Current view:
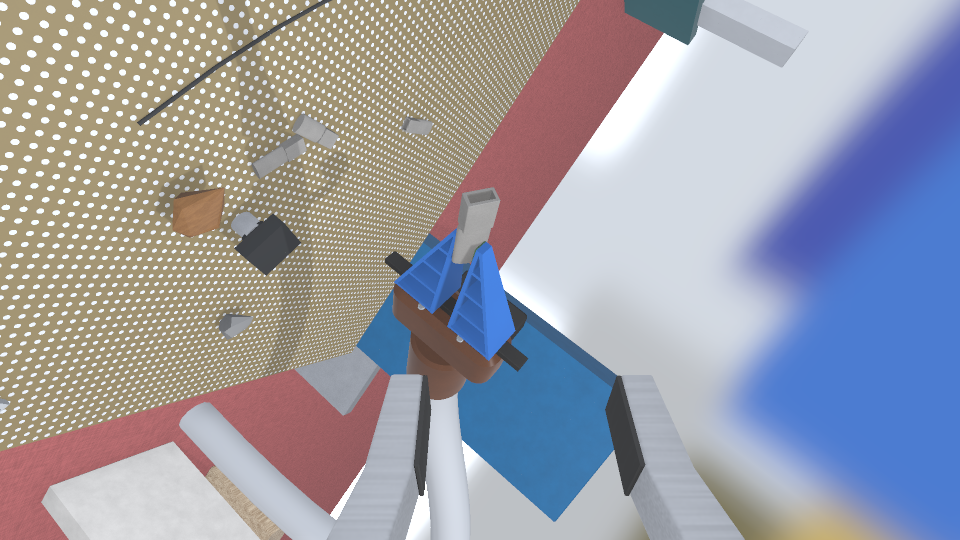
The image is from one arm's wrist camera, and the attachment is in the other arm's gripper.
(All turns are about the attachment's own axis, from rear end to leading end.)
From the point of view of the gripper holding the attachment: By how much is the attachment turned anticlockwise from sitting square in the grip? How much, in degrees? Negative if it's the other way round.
30

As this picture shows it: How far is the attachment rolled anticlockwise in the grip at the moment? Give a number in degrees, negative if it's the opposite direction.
-30

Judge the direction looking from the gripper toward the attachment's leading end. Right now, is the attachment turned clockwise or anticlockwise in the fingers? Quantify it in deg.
anticlockwise, 30°

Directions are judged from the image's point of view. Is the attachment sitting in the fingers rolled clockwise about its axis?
yes
